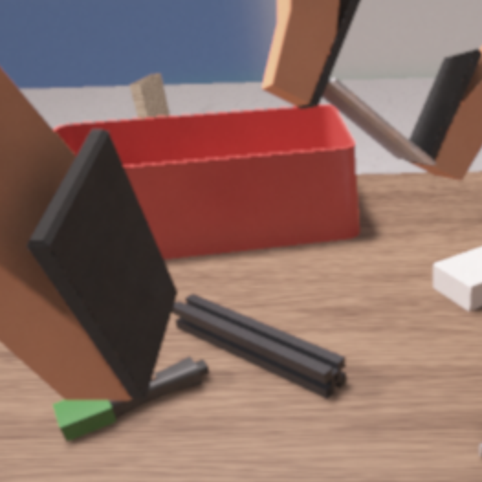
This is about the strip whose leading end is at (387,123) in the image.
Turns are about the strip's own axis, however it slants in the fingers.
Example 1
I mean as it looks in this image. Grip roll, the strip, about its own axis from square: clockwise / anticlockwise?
Clockwise
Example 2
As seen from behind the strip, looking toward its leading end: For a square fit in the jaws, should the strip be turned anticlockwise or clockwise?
Clockwise
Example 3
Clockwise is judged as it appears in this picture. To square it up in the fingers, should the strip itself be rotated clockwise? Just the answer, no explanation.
No
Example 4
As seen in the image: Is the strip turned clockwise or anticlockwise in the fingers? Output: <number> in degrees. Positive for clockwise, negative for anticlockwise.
12
